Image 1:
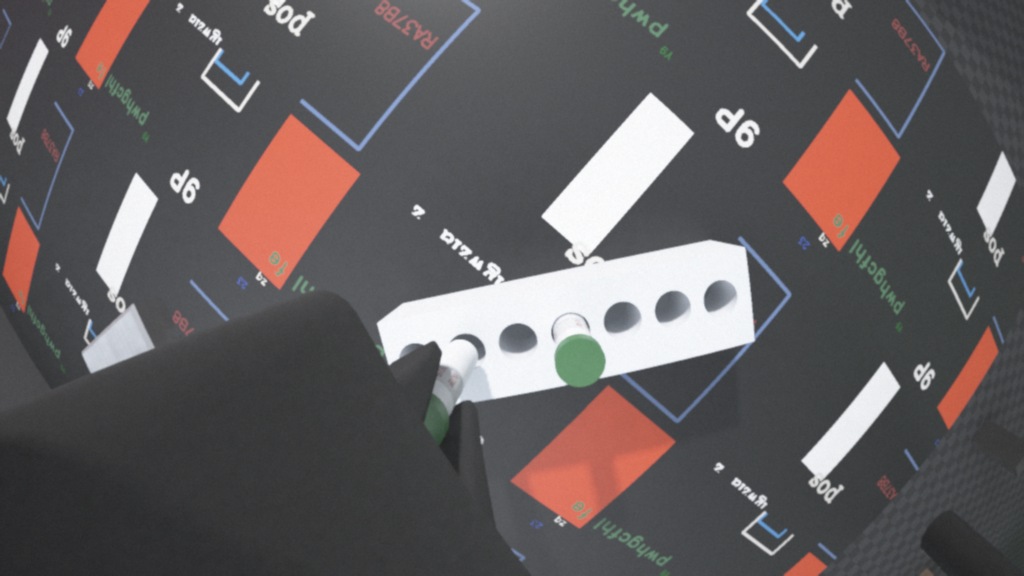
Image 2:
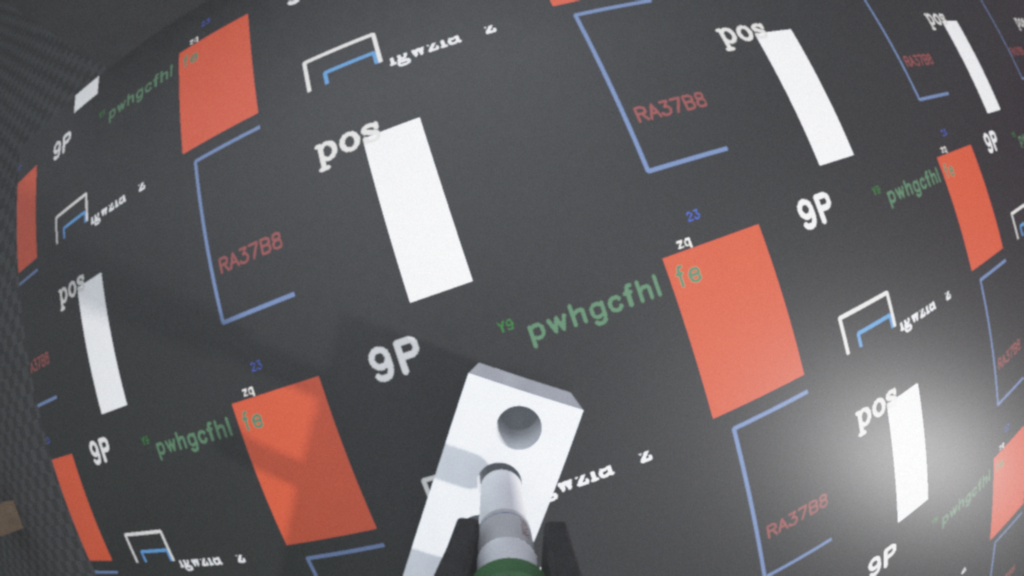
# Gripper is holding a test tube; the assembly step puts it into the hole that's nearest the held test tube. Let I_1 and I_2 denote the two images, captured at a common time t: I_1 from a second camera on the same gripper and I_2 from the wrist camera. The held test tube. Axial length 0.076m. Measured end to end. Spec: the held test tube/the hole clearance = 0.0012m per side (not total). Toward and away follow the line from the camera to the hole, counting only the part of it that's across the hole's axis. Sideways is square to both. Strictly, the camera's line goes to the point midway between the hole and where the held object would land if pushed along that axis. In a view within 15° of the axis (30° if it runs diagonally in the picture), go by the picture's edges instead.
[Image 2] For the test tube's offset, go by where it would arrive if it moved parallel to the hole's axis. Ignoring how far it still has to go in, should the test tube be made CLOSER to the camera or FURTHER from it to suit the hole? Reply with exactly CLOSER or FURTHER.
FURTHER
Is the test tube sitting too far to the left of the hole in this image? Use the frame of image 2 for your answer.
No
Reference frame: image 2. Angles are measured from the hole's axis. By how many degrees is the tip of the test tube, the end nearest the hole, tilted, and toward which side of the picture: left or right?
4° to the left
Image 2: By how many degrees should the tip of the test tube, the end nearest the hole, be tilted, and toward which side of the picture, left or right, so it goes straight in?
4° to the right
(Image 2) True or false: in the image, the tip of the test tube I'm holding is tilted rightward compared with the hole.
False
